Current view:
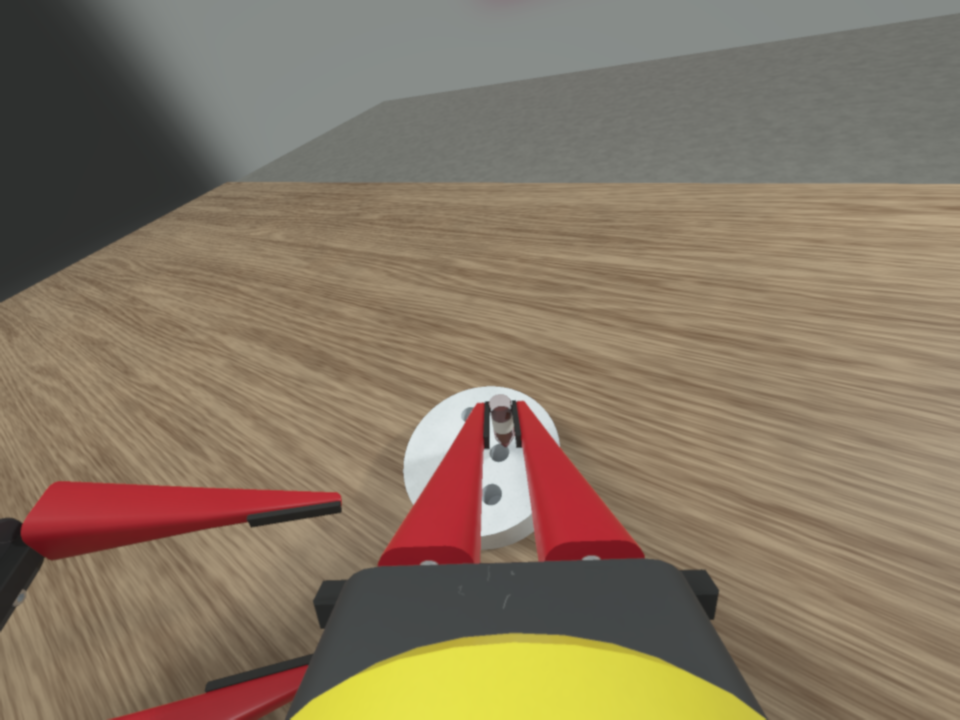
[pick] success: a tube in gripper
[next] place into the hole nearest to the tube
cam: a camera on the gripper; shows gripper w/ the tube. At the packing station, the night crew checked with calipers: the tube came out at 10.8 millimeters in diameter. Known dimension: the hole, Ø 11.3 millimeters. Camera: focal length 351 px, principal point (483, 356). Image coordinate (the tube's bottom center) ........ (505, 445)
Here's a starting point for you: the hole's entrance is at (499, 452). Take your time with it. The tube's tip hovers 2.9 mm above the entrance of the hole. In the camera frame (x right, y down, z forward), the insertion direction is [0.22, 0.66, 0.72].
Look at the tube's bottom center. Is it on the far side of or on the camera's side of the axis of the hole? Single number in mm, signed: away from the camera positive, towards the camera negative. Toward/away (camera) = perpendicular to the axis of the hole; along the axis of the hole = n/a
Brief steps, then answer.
Bottom at (505, 445), hole at (499, 452)
Gap along the axis ≈ 2.9 mm
Pushed straight in, it lands at (506, 447)
Its miss has a component of 1.8 px away from the camera
Scale that way ≈ 1.62 px/mm
Offset = 1.8 / 1.62 = 1.1 mm
So: 1.1
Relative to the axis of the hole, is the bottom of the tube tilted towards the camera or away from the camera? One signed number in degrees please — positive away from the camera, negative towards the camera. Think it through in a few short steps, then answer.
Bottom at (505, 445)
30 mm back along its center line: (501, 411)
If it were straight, that would be at (495, 416)
The difference has a component of 3.0 px away from the camera
At about 1.69 px/mm, that's 3.0 / 1.69 = 1.8 mm
Its back end leans asin(1.8 / 30) = 3° that way, so its bottom points towards the camera
So: -3
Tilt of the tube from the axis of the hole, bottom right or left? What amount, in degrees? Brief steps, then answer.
Bottom at (505, 445)
30 mm back along its center line: (501, 411)
If it were straight, that would be at (495, 416)
The difference has a component of 7.0 px right
At about 2.02 px/mm, that's 7.0 / 2.02 = 3.5 mm
Its back end leans asin(3.5 / 30) = 7° that way, so its bottom points left
So: 7° left
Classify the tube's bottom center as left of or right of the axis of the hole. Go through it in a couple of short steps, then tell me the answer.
Bottom at (505, 445), hole at (499, 452)
Gap along the axis ≈ 2.9 mm
Pushed straight in, it lands at (506, 447)
Its miss has a component of 8.5 px right
Scale that way ≈ 1.79 px/mm
Offset = 8.5 / 1.79 = 4.7 mm
So: right
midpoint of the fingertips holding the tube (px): (500, 406)
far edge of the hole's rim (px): (496, 444)
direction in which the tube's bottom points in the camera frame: [0.12, 0.74, 0.67]
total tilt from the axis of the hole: 7°
